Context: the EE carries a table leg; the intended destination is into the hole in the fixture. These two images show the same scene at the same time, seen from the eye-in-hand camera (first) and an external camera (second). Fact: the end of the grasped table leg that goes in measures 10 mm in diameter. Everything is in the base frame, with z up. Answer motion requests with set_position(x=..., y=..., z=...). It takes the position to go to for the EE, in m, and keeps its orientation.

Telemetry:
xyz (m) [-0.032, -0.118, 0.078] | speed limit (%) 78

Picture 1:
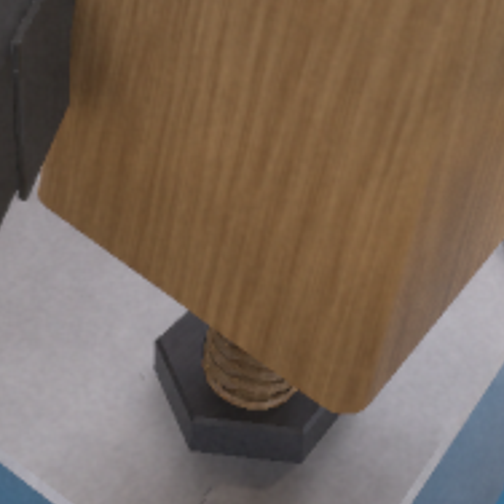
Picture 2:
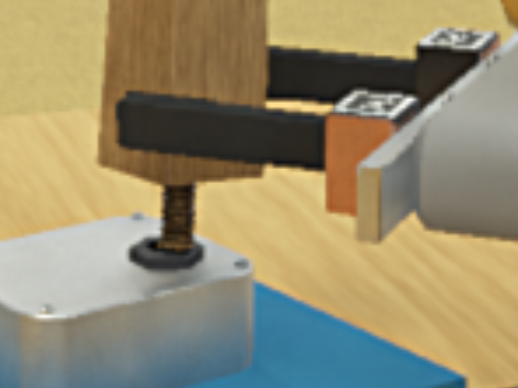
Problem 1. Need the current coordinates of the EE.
[-0.032, -0.118, 0.078]

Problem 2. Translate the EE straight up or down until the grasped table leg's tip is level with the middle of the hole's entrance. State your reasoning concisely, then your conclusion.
Now at [-0.032, -0.118, 0.078]
Move by [0.000, 0.000, -0.001]
x: -0.032 + 0.000 = -0.032
y: -0.118 + 0.000 = -0.118
z: 0.078 - 0.001 = 0.077
Answer: set_position(x=-0.032, y=-0.118, z=0.077)

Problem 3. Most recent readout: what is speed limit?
78%
